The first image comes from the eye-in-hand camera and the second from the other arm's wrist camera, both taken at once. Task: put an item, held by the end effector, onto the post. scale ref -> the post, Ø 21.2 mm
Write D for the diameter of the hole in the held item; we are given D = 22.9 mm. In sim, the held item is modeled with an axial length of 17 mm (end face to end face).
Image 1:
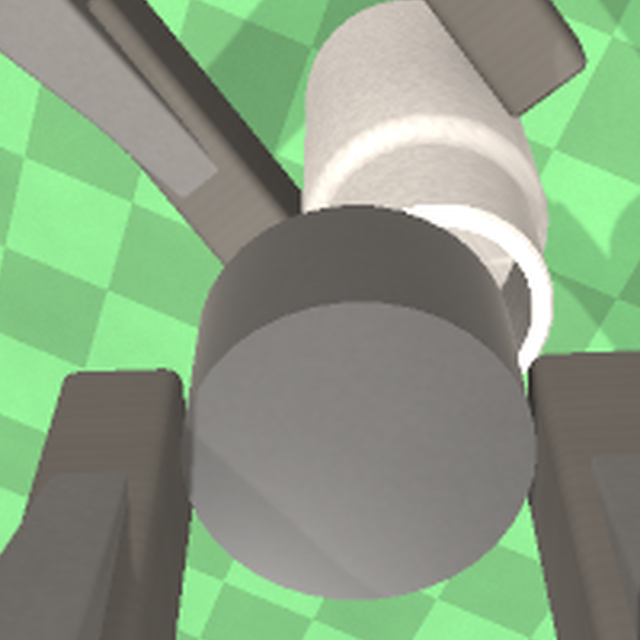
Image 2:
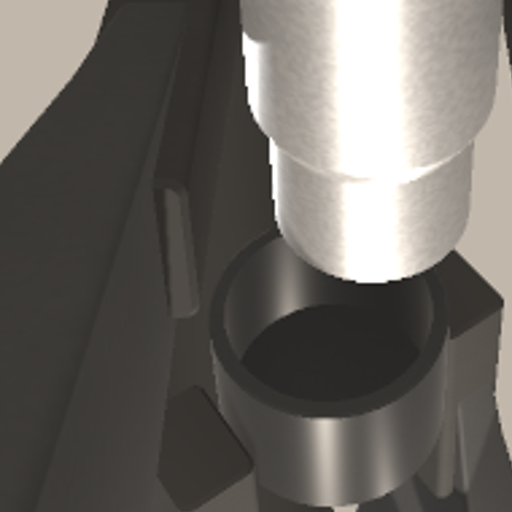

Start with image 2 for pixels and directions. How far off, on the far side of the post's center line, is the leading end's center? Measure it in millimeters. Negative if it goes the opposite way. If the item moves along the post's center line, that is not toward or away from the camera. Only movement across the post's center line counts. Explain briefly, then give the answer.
Image 2: leading end at (328, 307), post at (371, 204)
Image 1: leading end at (353, 348), post at (436, 314)
Let g be the gap along the axis, d the offset away from image 2's camera, and s the offset to the right in image 2
s ≈ -5.0 mm
In image 2 it looks 11.1 mm out along the axis: 0.65 g - 0.76 d - 0.02 s = 11.1
In image 1 it looks 1.8 mm out along the axis: 0.47 g + 0.78 d - 0.41 s = 1.8
Solving: g = 9.7 mm, d = -6.2 mm
Answer: -6.2
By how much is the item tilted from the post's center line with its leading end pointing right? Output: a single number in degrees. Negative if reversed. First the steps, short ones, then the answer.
Leading end at (328, 307)
10 mm back along its center line: (330, 361)
If it were straight, that would be at (330, 361)
The difference has a component of 0.0 px left
At about 8.71 px/mm, that's 0.0 / 8.71 = 0.0 mm
Its rear end leans asin(0.0 / 10) = 0° that way
Answer: 0
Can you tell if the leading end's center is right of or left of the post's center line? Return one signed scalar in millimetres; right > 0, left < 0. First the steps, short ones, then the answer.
Leading end at (328, 307), post at (371, 204)
Gap along the axis ≈ 9.8 mm
Pushed straight on, it lands at (326, 250)
Its miss has a component of 46.7 px left
Scale that way ≈ 9.33 px/mm
Offset = 46.7 / 9.33 = 5.0 mm
Answer: -5.0
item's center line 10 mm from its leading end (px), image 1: (355, 409)
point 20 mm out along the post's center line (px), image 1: (453, 431)
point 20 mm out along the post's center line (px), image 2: (372, 316)
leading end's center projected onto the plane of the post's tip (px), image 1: (351, 296)
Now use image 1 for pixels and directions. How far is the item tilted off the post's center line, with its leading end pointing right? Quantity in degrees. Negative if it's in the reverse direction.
0
